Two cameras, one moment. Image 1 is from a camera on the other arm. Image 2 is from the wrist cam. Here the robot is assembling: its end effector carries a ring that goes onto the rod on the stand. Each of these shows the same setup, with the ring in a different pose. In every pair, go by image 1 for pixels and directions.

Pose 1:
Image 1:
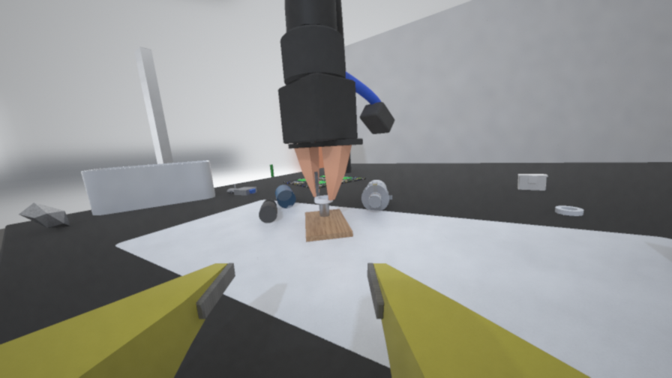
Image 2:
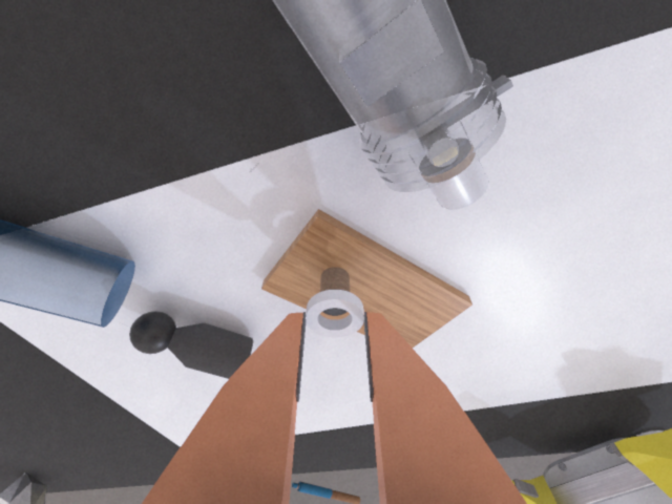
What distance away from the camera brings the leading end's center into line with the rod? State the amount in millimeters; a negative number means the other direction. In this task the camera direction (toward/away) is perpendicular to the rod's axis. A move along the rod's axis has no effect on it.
0

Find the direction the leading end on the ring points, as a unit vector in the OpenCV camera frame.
[0.06, 0.98, 0.19]

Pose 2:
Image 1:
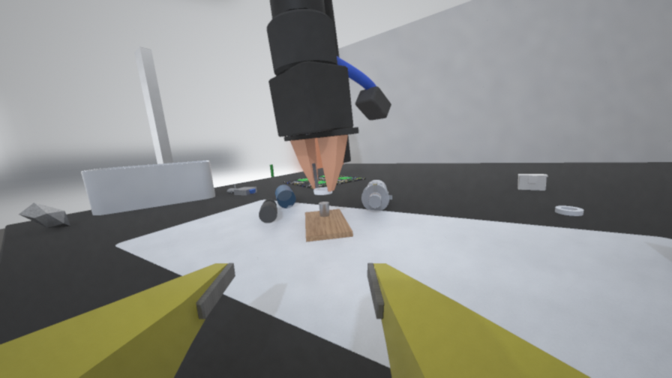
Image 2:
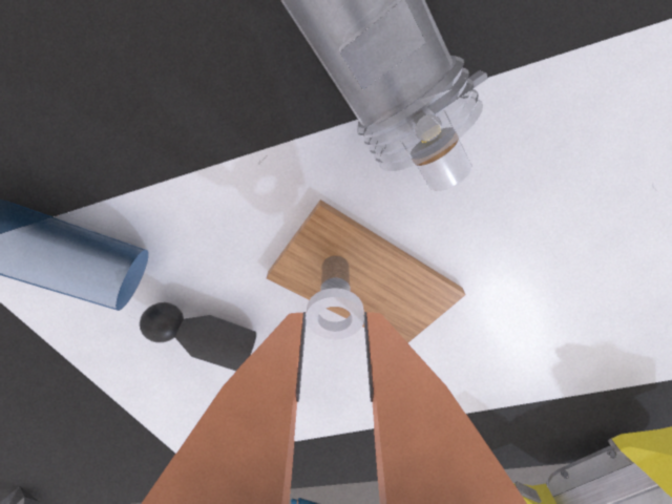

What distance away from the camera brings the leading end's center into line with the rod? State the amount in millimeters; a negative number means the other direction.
0

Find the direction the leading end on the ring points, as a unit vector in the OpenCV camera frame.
[0.06, 0.98, 0.18]

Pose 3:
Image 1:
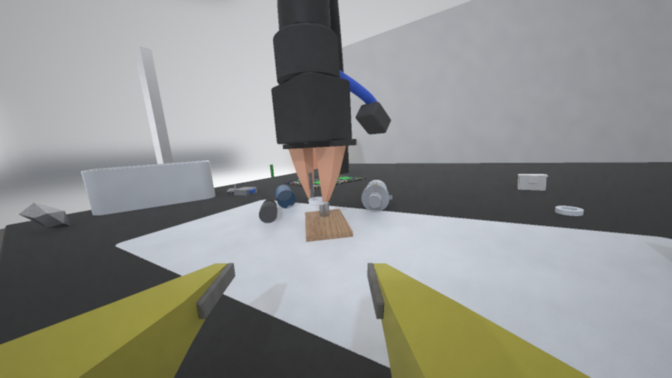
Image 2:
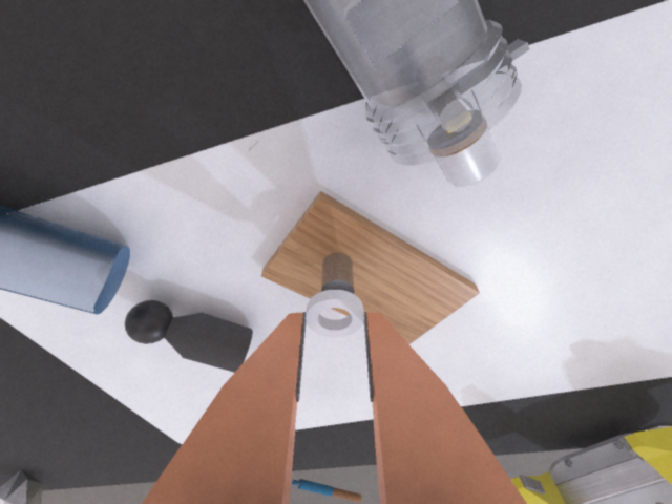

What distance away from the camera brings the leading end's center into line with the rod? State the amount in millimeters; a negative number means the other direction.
4

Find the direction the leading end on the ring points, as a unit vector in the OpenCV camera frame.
[0.06, 0.98, 0.19]

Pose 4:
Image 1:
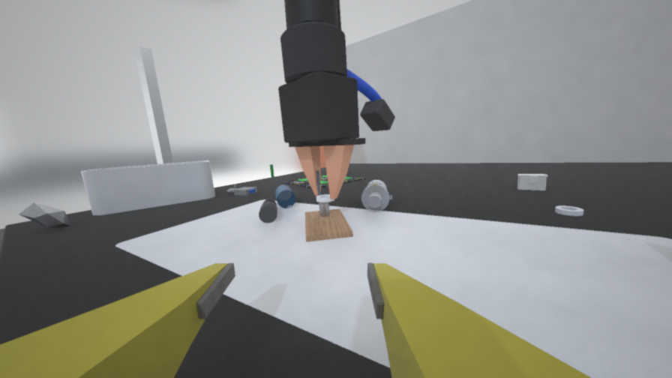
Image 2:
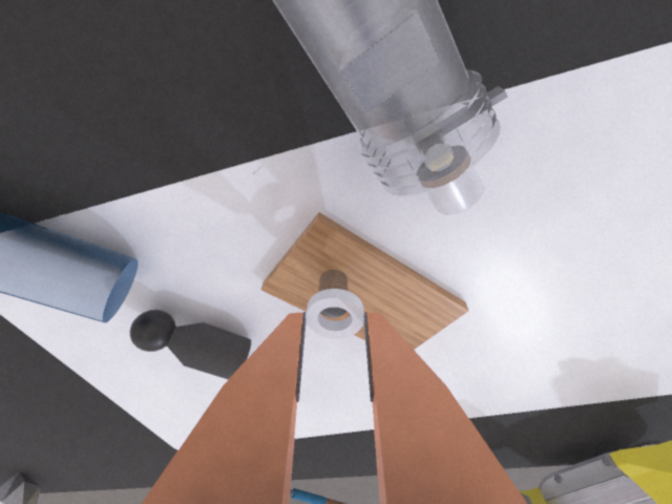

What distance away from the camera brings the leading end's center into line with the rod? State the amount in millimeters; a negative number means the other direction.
0

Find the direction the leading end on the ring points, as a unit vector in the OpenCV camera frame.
[0.05, 0.99, 0.15]
